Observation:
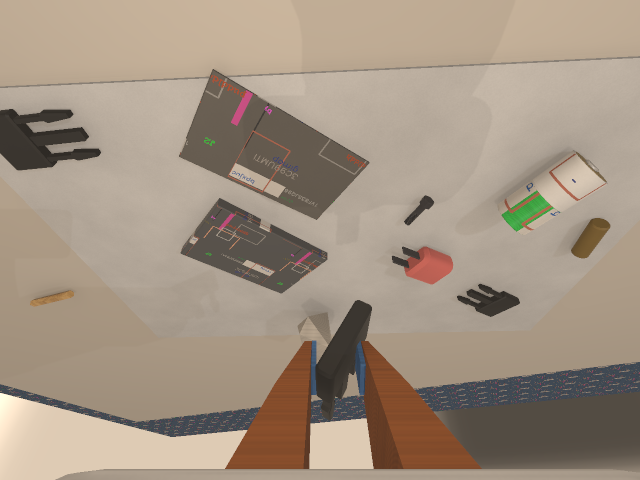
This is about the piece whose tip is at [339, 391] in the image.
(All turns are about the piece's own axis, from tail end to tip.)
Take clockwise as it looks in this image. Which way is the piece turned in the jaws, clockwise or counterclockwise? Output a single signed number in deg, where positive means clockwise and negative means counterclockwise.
30
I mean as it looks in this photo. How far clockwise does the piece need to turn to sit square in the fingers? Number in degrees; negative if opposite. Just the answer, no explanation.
-30
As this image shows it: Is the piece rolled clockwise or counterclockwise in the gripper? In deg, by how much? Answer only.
Clockwise, 30 degrees
